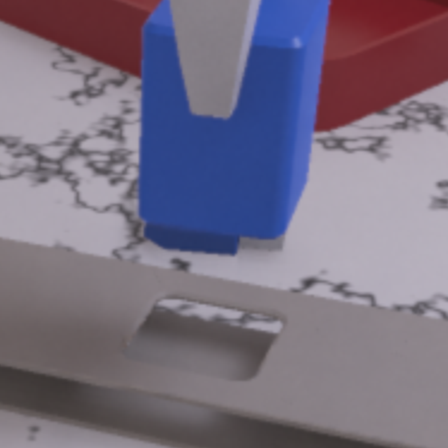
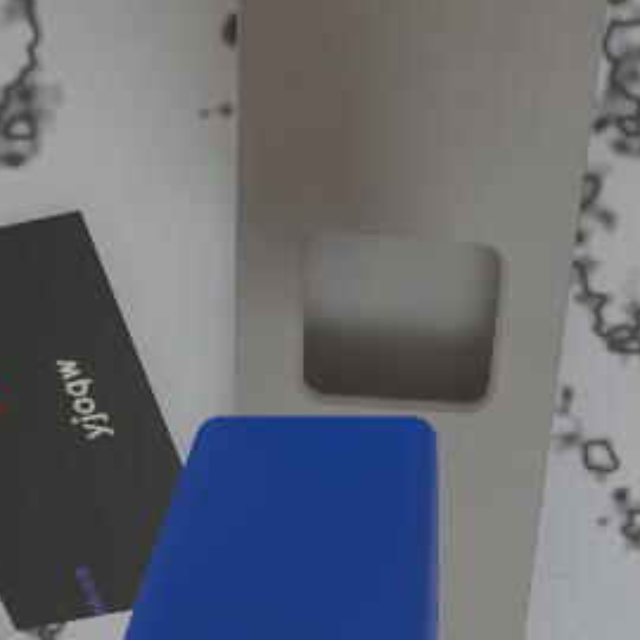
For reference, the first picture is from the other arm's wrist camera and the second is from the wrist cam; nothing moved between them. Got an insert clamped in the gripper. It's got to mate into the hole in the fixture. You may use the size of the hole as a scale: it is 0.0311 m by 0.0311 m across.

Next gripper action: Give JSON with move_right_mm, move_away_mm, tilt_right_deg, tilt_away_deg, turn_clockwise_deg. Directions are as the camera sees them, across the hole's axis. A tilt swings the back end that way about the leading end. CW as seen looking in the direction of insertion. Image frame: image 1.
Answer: {"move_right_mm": -2.1, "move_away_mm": 8.8, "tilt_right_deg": 0, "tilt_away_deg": 0, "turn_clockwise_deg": 5}
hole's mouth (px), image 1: (203, 334)
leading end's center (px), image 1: (223, 201)
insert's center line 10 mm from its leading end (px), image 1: (227, 153)
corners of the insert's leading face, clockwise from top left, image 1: (173, 164), (303, 181), (277, 241), (139, 222)
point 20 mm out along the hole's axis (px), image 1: (209, 252)
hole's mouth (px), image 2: (399, 324)
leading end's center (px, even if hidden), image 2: (322, 505)
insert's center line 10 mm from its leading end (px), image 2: (311, 565)
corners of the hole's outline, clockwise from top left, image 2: (306, 233), (504, 247), (487, 410), (301, 398)
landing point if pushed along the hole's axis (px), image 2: (349, 344)
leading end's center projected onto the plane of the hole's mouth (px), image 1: (211, 354)

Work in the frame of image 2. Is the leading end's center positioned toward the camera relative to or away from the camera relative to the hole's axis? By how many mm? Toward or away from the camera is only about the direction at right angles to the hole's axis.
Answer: 4.9 mm away

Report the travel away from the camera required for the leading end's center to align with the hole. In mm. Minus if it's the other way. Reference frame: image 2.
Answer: -4.9
